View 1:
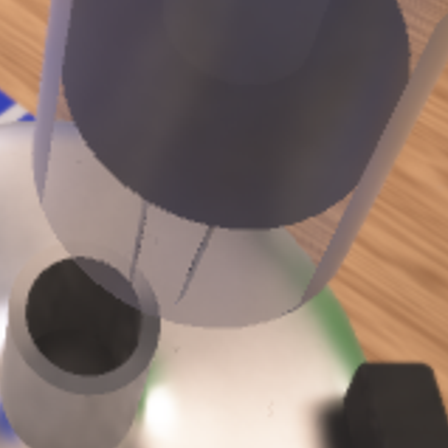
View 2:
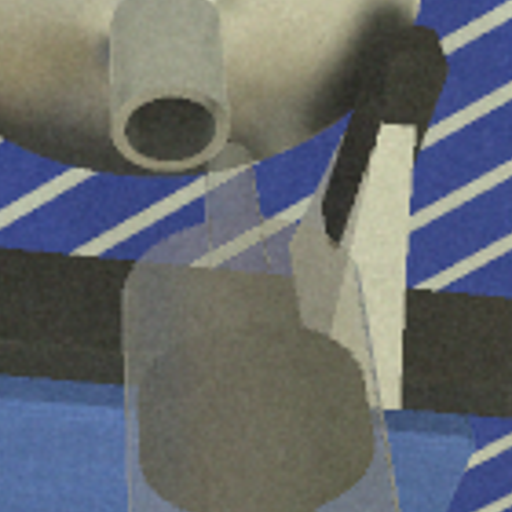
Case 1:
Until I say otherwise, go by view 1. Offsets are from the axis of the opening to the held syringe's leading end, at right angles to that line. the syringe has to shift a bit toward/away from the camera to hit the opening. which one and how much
toward, 2.8 mm
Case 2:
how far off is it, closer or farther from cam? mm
farther, 2.8 mm
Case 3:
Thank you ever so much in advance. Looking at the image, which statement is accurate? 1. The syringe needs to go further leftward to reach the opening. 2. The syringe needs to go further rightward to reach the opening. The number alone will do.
1
